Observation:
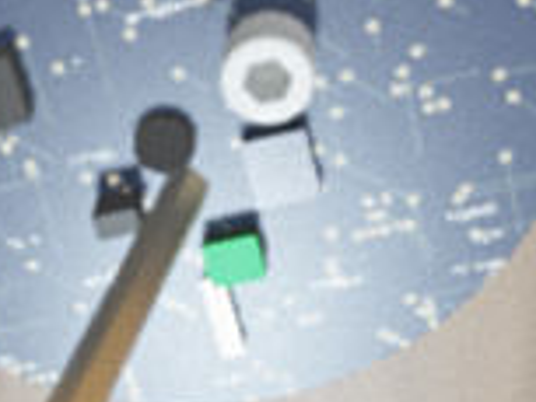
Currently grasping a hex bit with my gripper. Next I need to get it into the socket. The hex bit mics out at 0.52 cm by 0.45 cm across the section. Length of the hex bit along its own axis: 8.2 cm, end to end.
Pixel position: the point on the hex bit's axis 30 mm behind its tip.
(110, 337)
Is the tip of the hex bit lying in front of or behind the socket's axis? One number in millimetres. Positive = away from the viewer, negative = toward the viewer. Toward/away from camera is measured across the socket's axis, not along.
6
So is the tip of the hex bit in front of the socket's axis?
no
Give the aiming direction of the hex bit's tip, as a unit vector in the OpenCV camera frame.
[0.30, -0.56, 0.77]
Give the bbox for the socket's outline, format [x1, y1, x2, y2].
[241, 58, 293, 105]
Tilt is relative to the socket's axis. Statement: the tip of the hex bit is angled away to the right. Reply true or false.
true
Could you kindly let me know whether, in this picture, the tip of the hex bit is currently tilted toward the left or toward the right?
The tip is tilted toward the right.
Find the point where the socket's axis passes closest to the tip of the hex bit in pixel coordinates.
(262, 138)
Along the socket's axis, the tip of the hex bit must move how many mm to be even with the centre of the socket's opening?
14 mm
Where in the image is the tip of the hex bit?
(188, 185)
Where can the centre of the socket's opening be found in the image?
(267, 82)
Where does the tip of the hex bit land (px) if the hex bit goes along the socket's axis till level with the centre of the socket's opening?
(196, 127)
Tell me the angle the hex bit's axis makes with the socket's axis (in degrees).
9°
